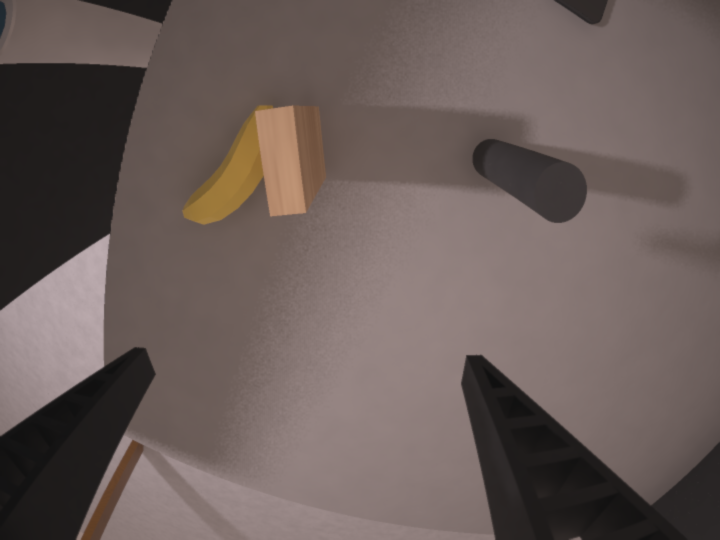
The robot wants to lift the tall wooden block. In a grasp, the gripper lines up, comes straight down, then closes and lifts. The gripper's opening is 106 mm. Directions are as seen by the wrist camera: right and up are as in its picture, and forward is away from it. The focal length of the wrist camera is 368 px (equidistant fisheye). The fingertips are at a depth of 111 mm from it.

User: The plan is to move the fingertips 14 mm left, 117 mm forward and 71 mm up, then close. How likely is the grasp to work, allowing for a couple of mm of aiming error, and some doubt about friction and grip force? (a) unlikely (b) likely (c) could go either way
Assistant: c
